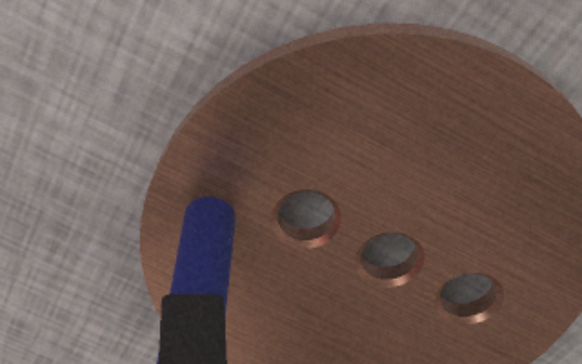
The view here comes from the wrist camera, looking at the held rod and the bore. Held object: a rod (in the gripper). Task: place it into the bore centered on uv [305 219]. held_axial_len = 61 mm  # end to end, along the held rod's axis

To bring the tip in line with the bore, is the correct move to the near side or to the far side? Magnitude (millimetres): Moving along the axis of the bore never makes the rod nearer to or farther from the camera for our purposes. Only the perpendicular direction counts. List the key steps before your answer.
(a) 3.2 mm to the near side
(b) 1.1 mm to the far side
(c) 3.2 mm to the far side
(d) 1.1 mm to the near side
Tip at (210, 217), bore at (305, 219)
Gap along the axis ≈ 4.5 mm
Pushed straight in, it lands at (211, 208)
Its miss has a component of 3.6 px to the near side
Scale that way ≈ 3.23 px/mm
Offset = 3.6 / 3.23 = 1.1 mm
Answer: b
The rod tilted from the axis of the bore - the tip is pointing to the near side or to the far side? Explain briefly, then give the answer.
If it were straight, the rod would be seen about 32° from end-on
It's seen about 40° from end-on
Its rear end leans 40 - 32 = 8° to the far side, so its tip points to the near side
Answer: near side
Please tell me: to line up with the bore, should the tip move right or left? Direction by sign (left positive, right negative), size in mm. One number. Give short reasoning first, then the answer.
Tip at (210, 217), bore at (305, 219)
Gap along the axis ≈ 4.5 mm
Pushed straight in, it lands at (211, 208)
Its miss has a component of 94.8 px left
Scale that way ≈ 3.75 px/mm
Offset = 94.8 / 3.75 = 25.3 mm
Answer: -25.3
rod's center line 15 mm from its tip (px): (204, 256)
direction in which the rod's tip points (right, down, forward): [0.11, -0.73, 0.68]
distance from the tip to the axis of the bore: 25.3 mm
